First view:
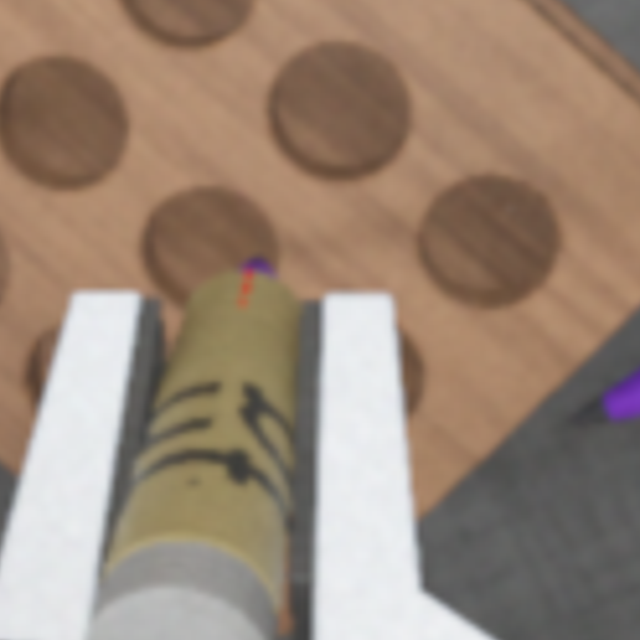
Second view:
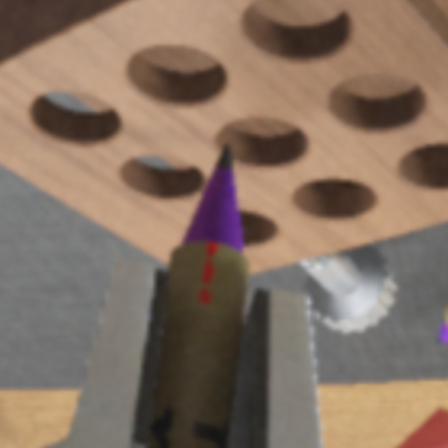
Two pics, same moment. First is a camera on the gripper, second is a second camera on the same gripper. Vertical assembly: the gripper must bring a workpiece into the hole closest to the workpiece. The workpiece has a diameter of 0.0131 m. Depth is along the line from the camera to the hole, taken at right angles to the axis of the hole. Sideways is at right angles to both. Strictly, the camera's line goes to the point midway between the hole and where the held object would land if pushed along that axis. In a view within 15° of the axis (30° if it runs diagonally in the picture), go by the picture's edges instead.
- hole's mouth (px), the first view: (209, 255)
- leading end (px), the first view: (259, 260)
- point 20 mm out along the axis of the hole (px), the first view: (181, 318)
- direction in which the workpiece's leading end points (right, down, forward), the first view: [0.00, -0.21, 0.98]
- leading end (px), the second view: (227, 146)
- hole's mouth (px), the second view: (262, 144)
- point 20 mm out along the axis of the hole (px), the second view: (255, 248)
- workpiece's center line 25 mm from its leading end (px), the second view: (207, 278)
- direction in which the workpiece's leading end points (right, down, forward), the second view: [0.09, -0.83, 0.55]
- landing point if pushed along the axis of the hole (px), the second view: (227, 139)
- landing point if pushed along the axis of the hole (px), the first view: (261, 256)
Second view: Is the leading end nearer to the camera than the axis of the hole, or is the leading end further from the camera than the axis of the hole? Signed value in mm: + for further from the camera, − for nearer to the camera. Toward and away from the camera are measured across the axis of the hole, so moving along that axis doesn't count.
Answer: -0.8
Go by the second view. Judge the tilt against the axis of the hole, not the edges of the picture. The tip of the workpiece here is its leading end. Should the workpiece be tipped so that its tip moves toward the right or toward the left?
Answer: Its tip should move toward the left.
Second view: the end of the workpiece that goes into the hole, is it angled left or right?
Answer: right
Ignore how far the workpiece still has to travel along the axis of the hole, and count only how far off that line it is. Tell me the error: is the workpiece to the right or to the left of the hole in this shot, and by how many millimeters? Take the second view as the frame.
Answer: To the left, 6.0 millimeters
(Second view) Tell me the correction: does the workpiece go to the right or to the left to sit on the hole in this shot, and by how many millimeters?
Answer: To the right, 6.0 millimeters
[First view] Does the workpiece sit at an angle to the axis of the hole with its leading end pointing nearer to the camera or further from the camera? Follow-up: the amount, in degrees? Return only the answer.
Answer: 1° further
